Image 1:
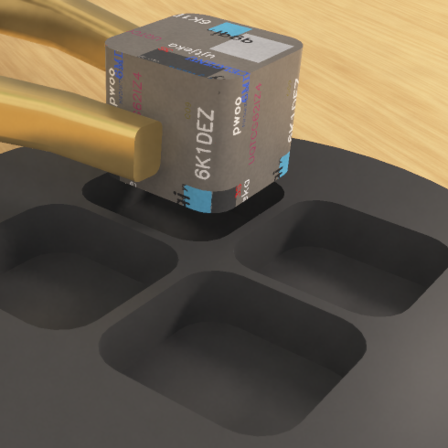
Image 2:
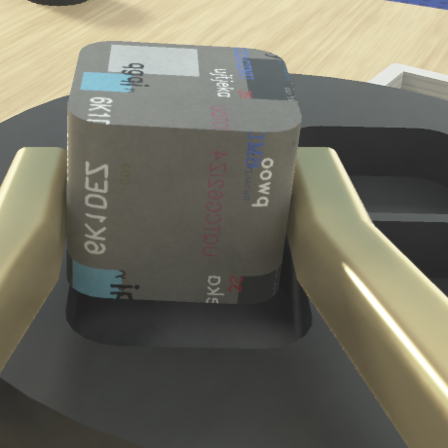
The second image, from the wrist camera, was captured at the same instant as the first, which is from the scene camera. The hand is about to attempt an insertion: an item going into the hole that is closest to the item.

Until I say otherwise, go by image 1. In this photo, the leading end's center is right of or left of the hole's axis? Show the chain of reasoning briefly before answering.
Leading end at (198, 168), hole at (184, 190)
Gap along the axis ≈ 5.7 mm
Pushed straight in, it lands at (197, 189)
Its miss has a component of 12.4 px right
Scale that way ≈ 3.9 px/mm
Offset = 12.4 / 3.9 = 3.2 mm
So: Right
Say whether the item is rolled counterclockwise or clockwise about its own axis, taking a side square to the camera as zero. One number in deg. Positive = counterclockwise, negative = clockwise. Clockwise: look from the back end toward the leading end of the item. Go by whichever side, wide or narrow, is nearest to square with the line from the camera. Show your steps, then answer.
Across its leading end, its midline runs from (142, 147) to (259, 190)
Square to the camera, that would run from (126, 164) to (270, 172)
So it's rolled about 34° clockwise
So: -34
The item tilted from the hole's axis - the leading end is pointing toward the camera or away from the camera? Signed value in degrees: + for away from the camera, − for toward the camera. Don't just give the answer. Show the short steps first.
Leading end at (198, 168)
30 mm back along its center line: (205, 49)
If it were straight, that would be at (207, 48)
The difference has a component of 1.0 px toward the camera
At about 1.3 px/mm, that's 1.0 / 1.3 = 0.8 mm
Its back end leans asin(0.8 / 30) = 2° that way, so its leading end points away from the camera
So: 2
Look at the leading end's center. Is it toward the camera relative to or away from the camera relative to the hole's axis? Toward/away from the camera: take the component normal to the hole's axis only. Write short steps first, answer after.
Image 1: leading end at (198, 168), hole at (184, 190)
Image 2: leading end at (172, 242), hole at (187, 274)
Let g be the gap along the axis, d the offset away from image 1's camera, and s the offset to the right in image 1
s ≈ 3.2 mm
In image 1 it looks 5.7 mm out along the axis: 0.9 g + 0.44 d = 5.7
In image 2 it looks -3.0 mm across the axis (right is positive): -0.8 d - 0.6 s = -3.0
Solving: g = 5.7 mm, d = 1.4 mm
So: Away
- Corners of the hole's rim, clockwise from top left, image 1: (65, 191), (169, 143), (298, 189), (204, 250)
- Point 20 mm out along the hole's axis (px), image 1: (189, 115)
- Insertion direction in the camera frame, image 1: [-0.07, 0.81, 0.58]
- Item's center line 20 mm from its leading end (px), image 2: (179, 143)
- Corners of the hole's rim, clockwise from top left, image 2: (80, 214), (290, 218), (320, 350), (60, 344)
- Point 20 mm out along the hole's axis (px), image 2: (191, 178)
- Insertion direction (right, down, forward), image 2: [-0.03, 0.88, 0.48]
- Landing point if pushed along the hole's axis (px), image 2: (171, 269)
